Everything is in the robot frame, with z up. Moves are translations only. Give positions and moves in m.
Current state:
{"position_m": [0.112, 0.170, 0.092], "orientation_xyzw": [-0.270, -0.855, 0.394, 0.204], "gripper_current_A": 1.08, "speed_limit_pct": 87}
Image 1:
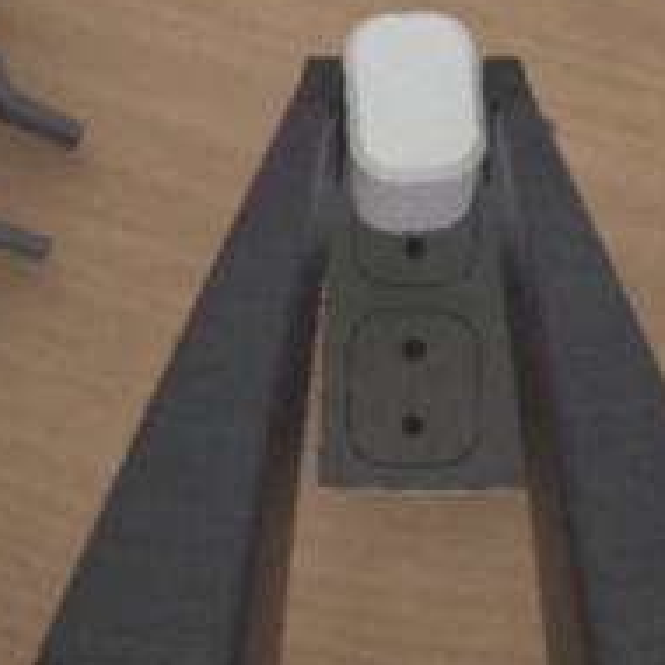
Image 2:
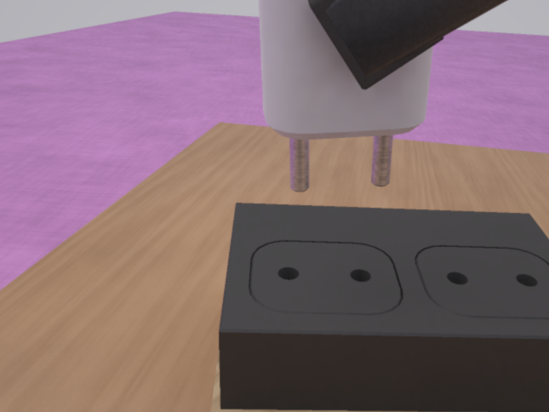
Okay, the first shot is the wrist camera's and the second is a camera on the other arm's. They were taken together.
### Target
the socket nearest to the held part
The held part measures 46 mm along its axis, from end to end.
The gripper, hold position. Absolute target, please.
[0.112, 0.170, 0.092]
